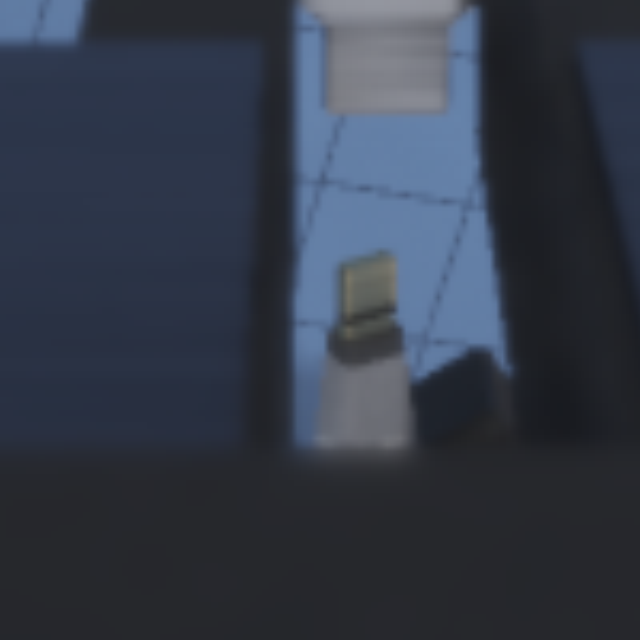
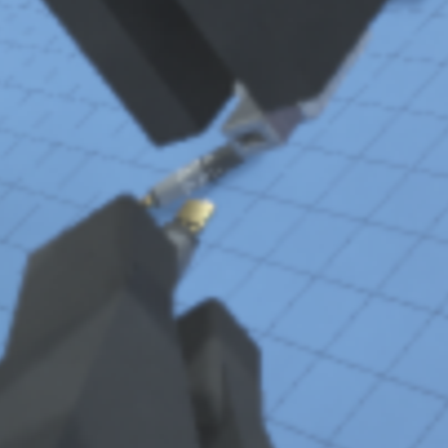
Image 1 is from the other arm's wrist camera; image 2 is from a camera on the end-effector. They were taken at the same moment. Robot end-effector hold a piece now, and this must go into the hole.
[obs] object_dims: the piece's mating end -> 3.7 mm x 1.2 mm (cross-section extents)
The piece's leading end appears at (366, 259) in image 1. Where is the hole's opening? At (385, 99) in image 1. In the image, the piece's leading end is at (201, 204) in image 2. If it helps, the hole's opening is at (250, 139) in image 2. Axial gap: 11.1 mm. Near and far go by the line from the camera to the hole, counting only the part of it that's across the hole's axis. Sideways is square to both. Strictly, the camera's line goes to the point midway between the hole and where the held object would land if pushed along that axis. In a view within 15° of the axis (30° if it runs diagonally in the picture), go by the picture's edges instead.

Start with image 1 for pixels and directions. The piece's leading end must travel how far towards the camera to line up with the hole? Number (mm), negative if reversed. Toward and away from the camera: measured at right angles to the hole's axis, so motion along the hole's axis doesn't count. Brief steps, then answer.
Image 1: leading end at (366, 259), hole at (385, 99)
Image 2: leading end at (201, 204), hole at (250, 139)
Let g be the gap along the axis, d the offset away from image 1's camera, and s the offset to the right in image 1
s ≈ -1.1 mm
In image 1 it looks 10.0 mm out along the axis: 0.91 g - 0.41 d = 10.0
In image 2 it looks -0.3 mm across the axis (right is positive): 0.91 d + 0.42 s = -0.3
Solving: g = 11.1 mm, d = 0.2 mm
Answer: 0.2
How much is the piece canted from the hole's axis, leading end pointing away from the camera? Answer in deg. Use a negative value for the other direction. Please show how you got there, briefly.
Leading end at (366, 259)
10 mm back along its center line: (365, 398)
If it were straight, that would be at (365, 399)
The difference has a component of 0.6 px away from the camera
At about 8.18 px/mm, that's 0.6 / 8.18 = 0.1 mm
Its back end leans asin(0.1 / 10) = 1° that way, so its leading end points towards the camera
Answer: -1
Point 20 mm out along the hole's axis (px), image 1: (383, 386)
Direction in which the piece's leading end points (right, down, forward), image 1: [0.00, -0.93, -0.36]
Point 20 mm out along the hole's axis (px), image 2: (169, 255)
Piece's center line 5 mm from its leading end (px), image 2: (181, 234)
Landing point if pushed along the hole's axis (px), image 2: (245, 142)
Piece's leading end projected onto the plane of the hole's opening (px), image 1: (368, 98)
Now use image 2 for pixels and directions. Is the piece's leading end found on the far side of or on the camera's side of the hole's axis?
Far side
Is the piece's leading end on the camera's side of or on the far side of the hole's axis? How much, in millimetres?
1.1 mm to the far side
